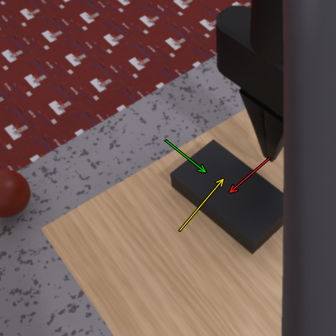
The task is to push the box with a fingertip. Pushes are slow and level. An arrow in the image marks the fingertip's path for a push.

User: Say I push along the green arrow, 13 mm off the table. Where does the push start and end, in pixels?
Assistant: From [165, 140] to [205, 171]

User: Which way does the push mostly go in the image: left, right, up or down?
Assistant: right

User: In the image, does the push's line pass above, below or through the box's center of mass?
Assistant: Through it

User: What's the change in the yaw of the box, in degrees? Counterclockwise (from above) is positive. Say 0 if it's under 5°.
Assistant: 0
